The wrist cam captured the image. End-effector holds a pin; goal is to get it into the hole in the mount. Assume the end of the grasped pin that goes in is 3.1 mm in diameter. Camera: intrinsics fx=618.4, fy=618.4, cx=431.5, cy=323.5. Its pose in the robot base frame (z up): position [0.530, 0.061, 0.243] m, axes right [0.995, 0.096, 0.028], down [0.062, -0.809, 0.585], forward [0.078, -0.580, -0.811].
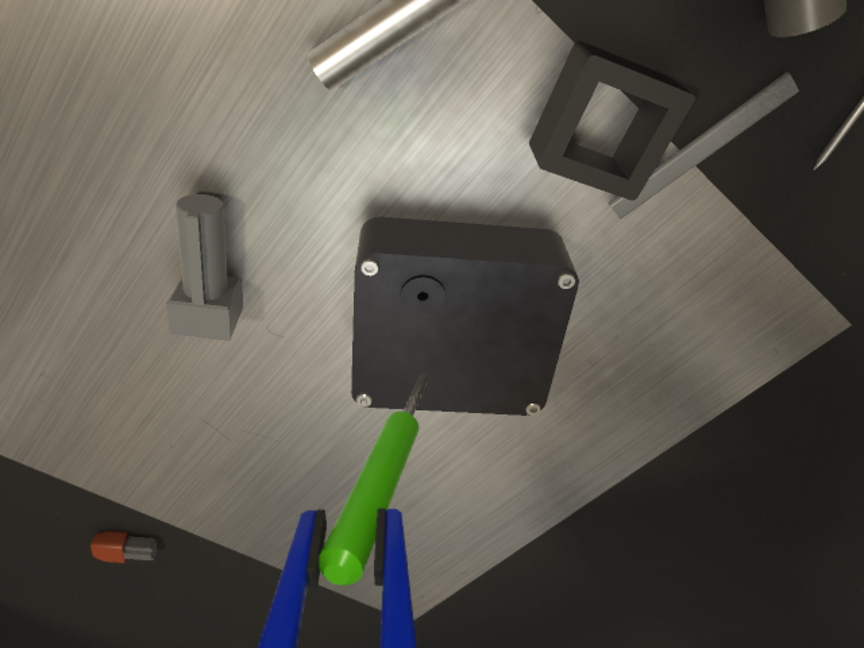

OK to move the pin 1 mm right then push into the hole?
Not yet. That move goes the wrong way. Tilt the pin's rear end 12° right and 14° away from the camera, pivoting on its tip. Move the pin 1 mm left. Then slide it straight in.

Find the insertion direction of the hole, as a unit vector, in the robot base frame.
[0.00, 0.00, -1.00]

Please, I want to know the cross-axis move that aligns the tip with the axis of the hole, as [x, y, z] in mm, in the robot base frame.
[-0.5, -0.2, 0.0]

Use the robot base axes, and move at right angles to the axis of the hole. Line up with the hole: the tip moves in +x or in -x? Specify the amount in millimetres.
0 mm

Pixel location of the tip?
(426, 372)

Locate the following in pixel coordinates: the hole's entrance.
(422, 296)

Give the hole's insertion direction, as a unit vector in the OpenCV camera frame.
[-0.03, -0.58, 0.81]

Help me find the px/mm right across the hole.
2.7

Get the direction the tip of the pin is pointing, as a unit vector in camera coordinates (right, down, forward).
[0.19, -0.37, 0.91]

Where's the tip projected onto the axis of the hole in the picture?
(425, 372)

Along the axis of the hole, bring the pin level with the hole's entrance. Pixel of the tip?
(424, 296)
